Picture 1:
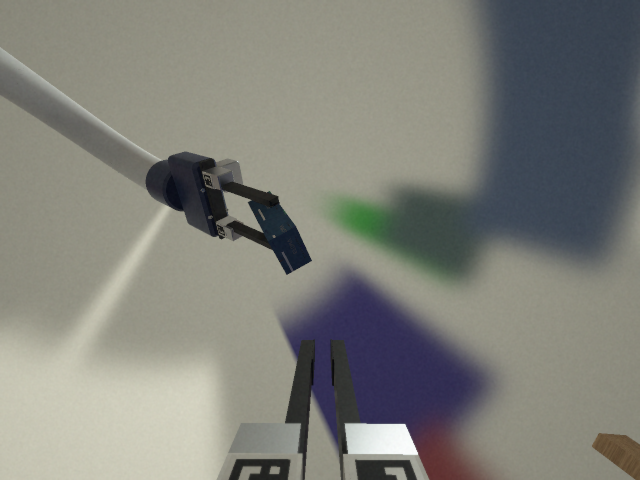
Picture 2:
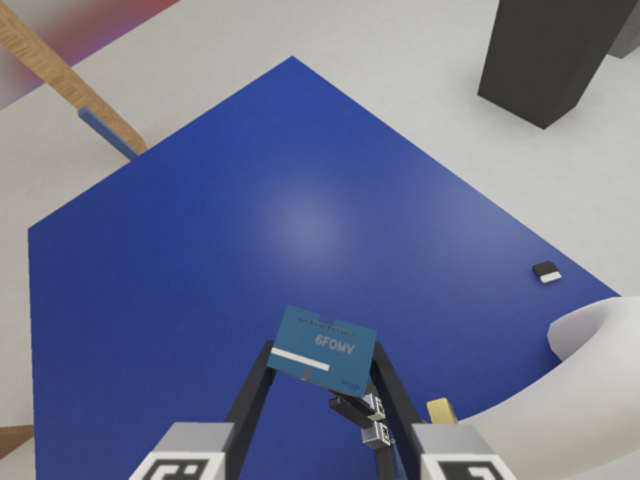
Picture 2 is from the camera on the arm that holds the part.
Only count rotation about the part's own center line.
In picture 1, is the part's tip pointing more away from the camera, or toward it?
toward
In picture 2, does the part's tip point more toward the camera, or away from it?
away
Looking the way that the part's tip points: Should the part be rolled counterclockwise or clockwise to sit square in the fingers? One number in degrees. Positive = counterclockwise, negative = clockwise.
16
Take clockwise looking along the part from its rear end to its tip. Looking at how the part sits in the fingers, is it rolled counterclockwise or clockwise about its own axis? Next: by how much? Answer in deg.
clockwise, 16°
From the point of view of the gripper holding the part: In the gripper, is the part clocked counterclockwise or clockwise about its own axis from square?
clockwise
